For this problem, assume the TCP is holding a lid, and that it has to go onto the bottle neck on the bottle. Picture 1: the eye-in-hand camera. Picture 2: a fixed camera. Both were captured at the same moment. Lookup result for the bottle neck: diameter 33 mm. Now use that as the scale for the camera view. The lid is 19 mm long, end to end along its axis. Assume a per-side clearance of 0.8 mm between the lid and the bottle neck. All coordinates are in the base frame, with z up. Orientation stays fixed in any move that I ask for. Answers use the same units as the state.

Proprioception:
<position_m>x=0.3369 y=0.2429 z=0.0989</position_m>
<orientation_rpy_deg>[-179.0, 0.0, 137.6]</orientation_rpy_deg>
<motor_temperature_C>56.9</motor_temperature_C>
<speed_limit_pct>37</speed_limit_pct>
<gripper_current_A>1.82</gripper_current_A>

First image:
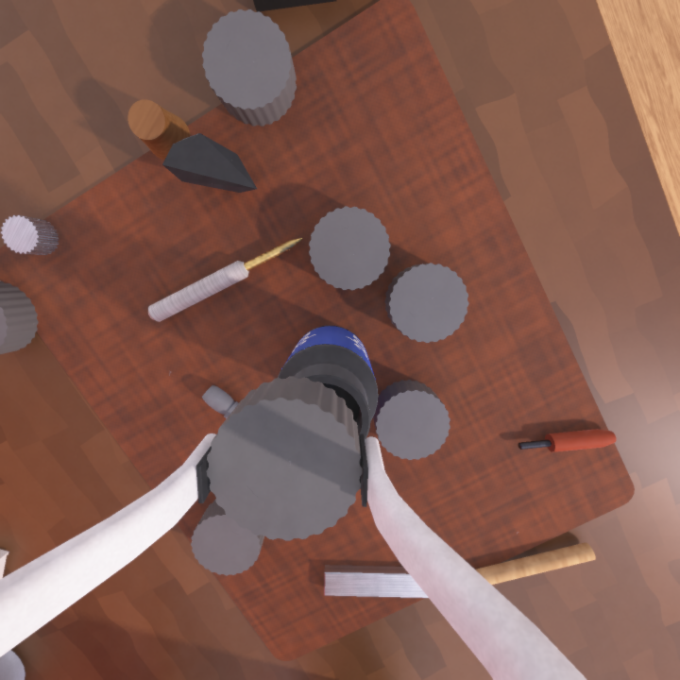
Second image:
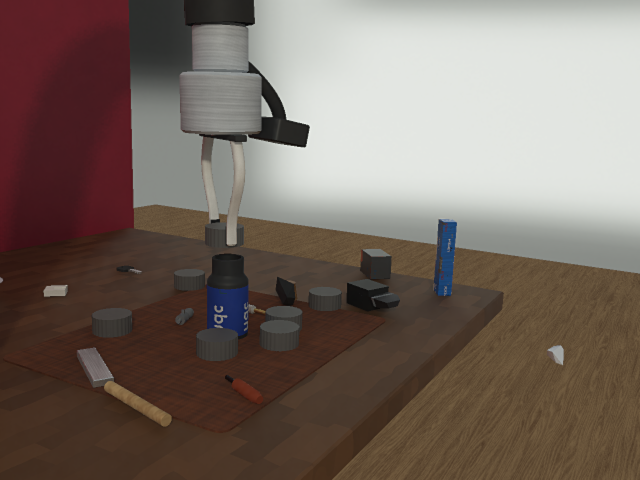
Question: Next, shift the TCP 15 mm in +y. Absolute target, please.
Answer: x=0.3369 y=0.2579 z=0.0989
